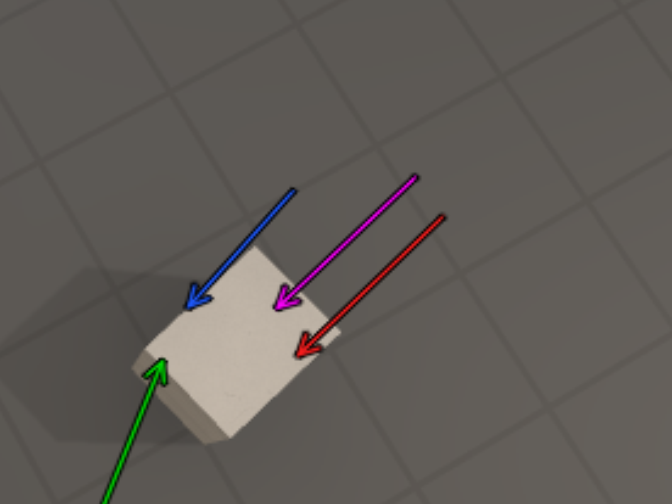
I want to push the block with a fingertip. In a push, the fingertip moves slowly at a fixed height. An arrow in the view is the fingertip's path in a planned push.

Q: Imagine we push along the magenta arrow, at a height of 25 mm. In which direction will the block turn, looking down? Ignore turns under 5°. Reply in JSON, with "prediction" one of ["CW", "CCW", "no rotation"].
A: {"prediction": "no rotation"}
